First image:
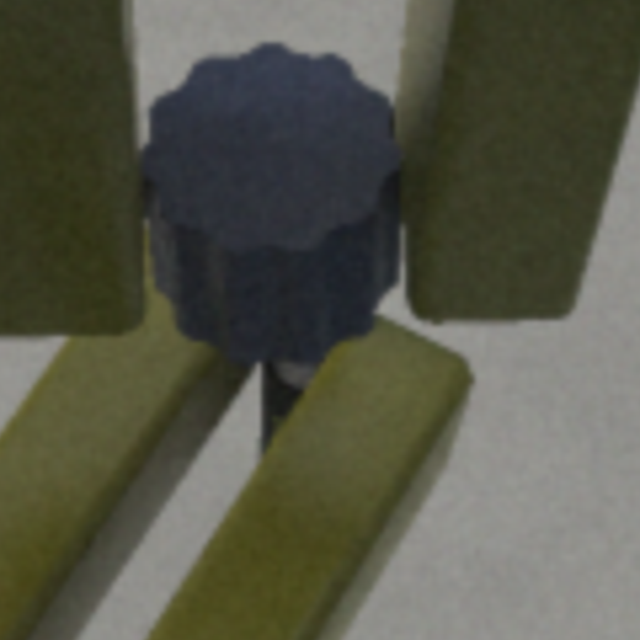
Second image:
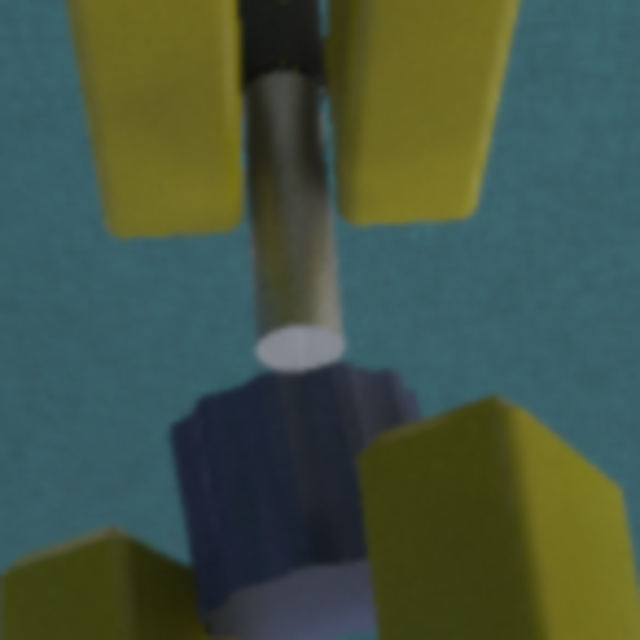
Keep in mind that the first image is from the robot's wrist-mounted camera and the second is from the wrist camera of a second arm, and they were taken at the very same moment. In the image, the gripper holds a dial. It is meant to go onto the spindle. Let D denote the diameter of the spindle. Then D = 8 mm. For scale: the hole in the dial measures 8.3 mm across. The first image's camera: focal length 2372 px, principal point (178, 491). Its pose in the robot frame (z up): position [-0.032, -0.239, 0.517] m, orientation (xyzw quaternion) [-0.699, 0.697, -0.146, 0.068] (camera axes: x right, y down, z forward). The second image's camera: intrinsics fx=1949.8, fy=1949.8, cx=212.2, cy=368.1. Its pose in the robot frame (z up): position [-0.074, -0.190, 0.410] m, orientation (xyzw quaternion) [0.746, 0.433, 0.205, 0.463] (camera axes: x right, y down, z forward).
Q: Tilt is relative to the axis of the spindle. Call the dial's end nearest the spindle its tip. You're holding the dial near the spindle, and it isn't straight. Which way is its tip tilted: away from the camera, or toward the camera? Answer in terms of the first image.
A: toward
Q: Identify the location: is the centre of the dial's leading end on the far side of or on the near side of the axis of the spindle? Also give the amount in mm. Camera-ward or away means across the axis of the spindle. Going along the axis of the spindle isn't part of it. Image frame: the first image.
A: 11.1 mm to the near side
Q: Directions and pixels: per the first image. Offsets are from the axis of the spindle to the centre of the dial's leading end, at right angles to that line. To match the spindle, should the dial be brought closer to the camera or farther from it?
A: Farther
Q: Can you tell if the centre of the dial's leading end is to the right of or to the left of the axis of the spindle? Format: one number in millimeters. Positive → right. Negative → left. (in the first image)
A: -3.5
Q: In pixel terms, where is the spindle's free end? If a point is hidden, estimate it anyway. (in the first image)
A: (319, 223)
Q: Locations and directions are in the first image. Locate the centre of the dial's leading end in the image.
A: (276, 265)
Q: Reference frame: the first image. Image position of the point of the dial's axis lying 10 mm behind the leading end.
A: (272, 193)
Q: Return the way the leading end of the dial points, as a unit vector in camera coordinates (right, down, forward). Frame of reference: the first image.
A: [0.07, 0.49, 0.87]
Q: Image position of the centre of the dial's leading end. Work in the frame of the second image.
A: (291, 418)
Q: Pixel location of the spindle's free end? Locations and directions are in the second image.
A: (300, 348)
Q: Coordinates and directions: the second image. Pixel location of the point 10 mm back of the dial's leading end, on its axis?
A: (314, 530)
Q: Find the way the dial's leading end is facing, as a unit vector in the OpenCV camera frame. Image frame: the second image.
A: [-0.17, -0.90, 0.41]
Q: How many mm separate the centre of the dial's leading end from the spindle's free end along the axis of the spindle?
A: 13.5 mm
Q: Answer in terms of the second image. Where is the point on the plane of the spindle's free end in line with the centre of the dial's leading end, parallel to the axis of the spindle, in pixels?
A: (281, 281)
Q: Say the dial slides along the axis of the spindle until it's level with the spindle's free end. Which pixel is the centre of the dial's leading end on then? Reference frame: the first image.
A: (273, 331)
